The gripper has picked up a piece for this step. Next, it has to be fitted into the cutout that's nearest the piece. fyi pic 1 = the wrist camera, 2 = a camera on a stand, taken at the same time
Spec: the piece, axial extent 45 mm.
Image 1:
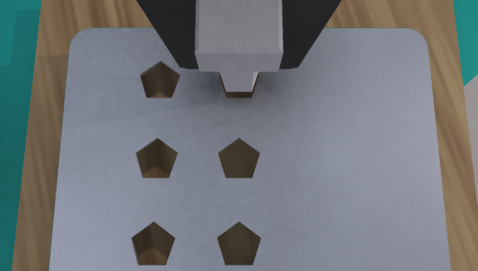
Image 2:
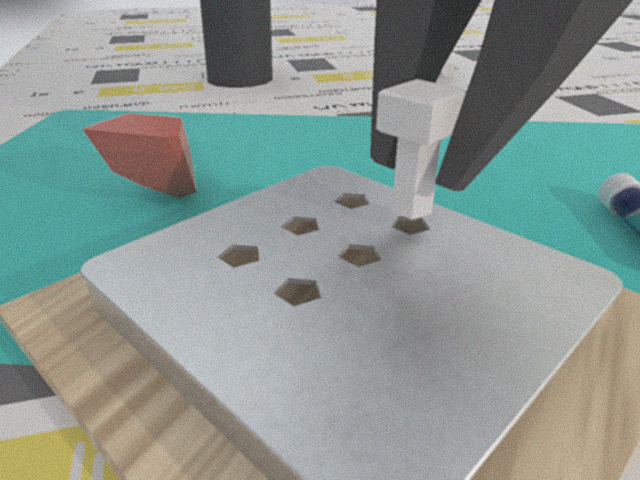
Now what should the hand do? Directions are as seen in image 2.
It's lined up and straight, so slide it straight in.

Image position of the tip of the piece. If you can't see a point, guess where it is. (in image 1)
(239, 75)

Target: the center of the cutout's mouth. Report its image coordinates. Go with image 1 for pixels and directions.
(239, 81)

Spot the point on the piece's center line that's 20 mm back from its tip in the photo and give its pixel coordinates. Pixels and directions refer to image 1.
(239, 52)

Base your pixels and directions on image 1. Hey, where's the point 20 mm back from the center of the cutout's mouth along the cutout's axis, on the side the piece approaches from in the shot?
(239, 60)

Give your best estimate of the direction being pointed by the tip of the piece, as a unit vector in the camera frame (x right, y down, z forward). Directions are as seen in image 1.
[0.00, 0.20, 0.98]

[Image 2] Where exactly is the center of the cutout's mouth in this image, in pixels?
(410, 224)

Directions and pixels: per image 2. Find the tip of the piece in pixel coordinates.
(411, 210)

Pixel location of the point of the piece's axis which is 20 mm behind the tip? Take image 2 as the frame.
(416, 161)

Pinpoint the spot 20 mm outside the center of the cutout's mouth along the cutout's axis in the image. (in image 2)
(415, 176)

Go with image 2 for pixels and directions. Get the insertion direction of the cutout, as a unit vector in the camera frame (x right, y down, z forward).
[0.00, 0.85, 0.52]

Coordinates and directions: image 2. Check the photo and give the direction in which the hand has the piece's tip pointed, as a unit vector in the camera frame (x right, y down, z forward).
[0.00, 0.85, 0.52]

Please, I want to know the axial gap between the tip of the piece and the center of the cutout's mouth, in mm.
6.1

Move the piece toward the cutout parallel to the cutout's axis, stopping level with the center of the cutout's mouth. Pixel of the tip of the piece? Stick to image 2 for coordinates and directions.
(410, 225)

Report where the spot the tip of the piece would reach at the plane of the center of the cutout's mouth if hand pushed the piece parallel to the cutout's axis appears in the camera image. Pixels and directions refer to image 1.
(239, 81)
